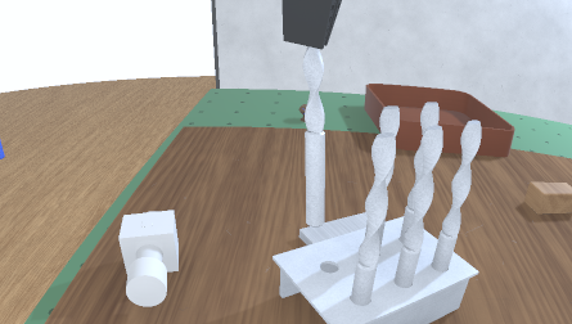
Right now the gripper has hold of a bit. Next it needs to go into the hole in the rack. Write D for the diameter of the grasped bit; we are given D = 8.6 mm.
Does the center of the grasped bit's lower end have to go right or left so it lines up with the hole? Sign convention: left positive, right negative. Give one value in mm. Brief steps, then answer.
Bottom at (315, 223), hole at (329, 266)
Gap along the axis ≈ 16.0 mm
Pushed straight in, it lands at (313, 252)
Its miss has a component of 17.8 px left
Scale that way ≈ 2.1 px/mm
Offset = 17.8 / 2.1 = 8.5 mm
Answer: -8.5
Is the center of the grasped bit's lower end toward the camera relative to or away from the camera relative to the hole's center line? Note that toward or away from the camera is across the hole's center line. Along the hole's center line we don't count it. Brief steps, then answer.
Bottom at (315, 223), hole at (329, 266)
Gap along the axis ≈ 16.0 mm
Pushed straight in, it lands at (313, 252)
Its miss has a component of 13.2 px away from the camera
Scale that way ≈ 1.26 px/mm
Offset = 13.2 / 1.26 = 10.5 mm
Answer: away
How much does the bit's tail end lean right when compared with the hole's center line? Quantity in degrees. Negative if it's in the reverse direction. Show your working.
Bottom at (315, 223)
50 mm back along its center line: (314, 116)
If it were straight, that would be at (321, 120)
The difference has a component of 7.1 px left
At about 2.41 px/mm, that's 7.1 / 2.41 = 2.9 mm
Its tail end leans asin(2.9 / 50) = 3° that way, so its bottom points right
Answer: -3
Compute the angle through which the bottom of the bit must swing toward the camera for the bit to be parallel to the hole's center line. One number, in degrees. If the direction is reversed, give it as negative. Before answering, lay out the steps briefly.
If it were straight, the bit would be seen about 58° from end-on
It's seen about 65° from end-on
Its tail end leans 65 - 58 = 7° away from the camera, so its bottom points toward the camera
Answer: -7
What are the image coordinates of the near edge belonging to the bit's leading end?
(314, 227)
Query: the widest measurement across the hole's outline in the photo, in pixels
19 px
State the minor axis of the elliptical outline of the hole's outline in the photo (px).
12 px
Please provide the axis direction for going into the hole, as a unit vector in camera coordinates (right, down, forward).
[0.04, 0.80, 0.60]
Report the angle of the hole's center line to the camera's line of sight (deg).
53°
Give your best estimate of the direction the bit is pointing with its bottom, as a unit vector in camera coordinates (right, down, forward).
[0.07, 0.87, 0.49]
